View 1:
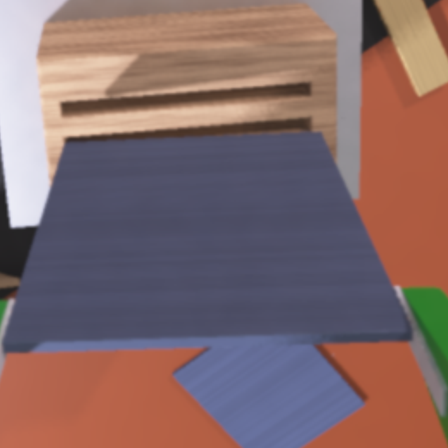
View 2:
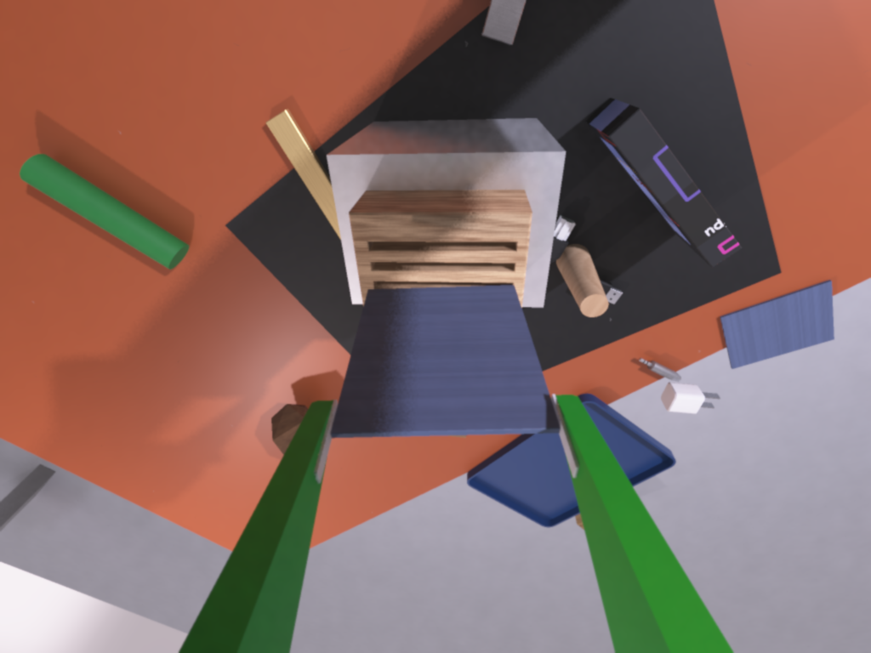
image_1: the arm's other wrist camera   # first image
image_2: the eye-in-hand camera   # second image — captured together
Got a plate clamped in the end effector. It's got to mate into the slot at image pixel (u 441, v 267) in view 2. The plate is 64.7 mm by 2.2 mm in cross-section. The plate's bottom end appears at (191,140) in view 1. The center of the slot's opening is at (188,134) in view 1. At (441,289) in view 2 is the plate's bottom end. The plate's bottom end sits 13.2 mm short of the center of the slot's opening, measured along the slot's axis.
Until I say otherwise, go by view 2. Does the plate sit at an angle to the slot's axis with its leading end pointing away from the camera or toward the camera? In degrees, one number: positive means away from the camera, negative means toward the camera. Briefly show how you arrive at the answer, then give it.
If it were straight, the plate would be seen about 30° from end-on
It's seen about 31° from end-on
Its back end leans 31 - 30 = 1° away from the camera, so its leading end points toward the camera
=> -1
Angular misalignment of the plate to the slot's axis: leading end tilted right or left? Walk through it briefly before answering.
Leading end at (441,289)
50 mm back along its center line: (443,363)
If it were straight, that would be at (430,360)
The difference has a component of 12.9 px right
At about 2.92 px/mm, that's 12.9 / 2.92 = 4.4 mm
Its back end leans asin(4.4 / 50) = 5° that way, so its leading end points left
=> left
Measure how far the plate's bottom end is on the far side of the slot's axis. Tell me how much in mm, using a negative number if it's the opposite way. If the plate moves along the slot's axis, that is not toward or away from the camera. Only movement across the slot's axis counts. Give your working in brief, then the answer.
View 2: leading end at (441,289), slot at (441,267)
View 1: leading end at (191,140), slot at (188,134)
Let g be the gap along the axis, d the offset away from view 2's camera, and s the offset to the right in view 2
s ≈ 1.1 mm
In view 2 it looks 9.6 mm out along the axis: 0.45 g + 0.89 d - 0.01 s = 9.6
In view 1 it looks 1.6 mm out along the axis: 0.42 g - 0.85 d - 0.31 s = 1.6
Solving: g = 13.1 mm, d = 4.2 mm
=> 4.2
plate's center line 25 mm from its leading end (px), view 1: (194,185)
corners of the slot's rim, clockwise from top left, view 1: (64,137), (311,117), (311,132), (65,152)
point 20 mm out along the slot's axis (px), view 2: (438,288)
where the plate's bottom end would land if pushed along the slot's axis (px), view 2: (443,275)
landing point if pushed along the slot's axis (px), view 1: (186,120)
